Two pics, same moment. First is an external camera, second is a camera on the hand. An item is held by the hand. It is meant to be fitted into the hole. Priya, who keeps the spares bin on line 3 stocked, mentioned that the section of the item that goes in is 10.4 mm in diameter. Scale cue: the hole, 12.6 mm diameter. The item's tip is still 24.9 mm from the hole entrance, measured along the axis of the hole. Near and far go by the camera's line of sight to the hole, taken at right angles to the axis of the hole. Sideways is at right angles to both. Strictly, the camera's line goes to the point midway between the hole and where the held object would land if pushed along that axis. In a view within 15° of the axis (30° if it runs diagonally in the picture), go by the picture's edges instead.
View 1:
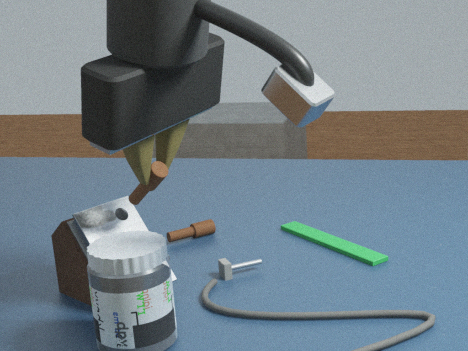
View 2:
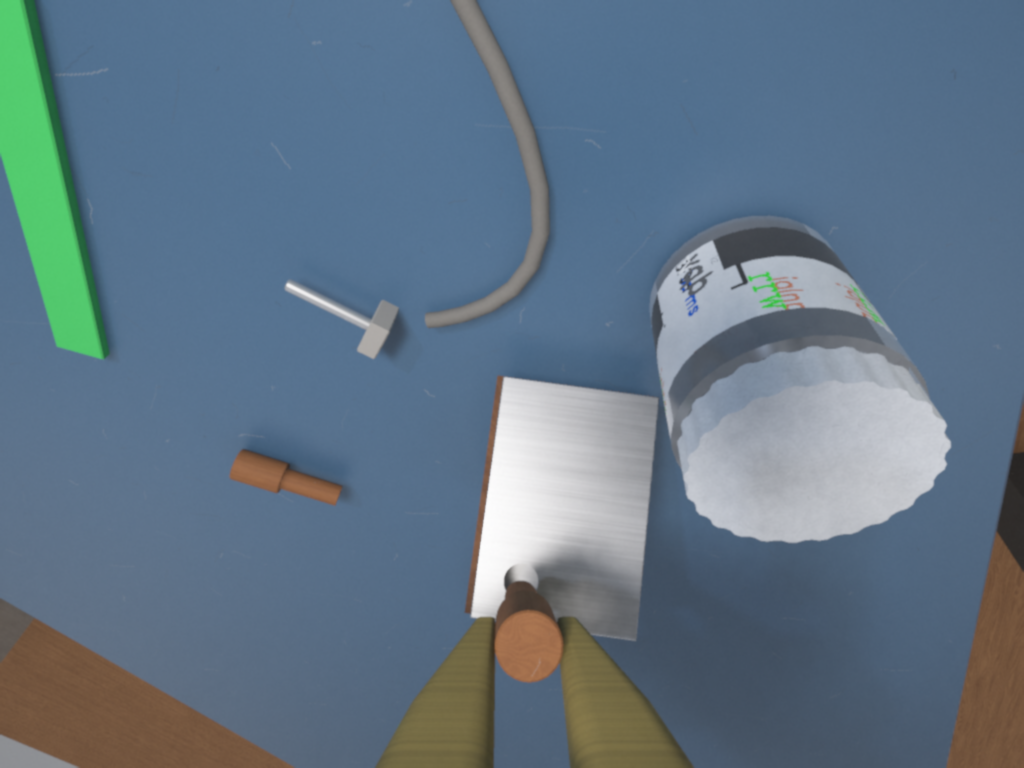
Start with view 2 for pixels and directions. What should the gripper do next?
It's lined up and straight, so slide it straight in.
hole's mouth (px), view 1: (121, 214)
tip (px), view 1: (134, 199)
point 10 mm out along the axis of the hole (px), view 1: (126, 208)
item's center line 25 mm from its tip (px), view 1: (146, 184)
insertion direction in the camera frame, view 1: [-0.51, 0.51, 0.69]
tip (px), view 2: (521, 597)
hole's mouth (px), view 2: (520, 581)
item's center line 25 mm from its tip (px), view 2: (524, 617)
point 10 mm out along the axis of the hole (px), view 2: (521, 587)
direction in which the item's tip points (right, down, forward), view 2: [-0.01, 0.15, 0.99]
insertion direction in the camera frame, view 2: [0.00, 0.15, 0.99]
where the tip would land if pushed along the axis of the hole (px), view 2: (518, 582)
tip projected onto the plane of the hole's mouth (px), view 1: (122, 213)
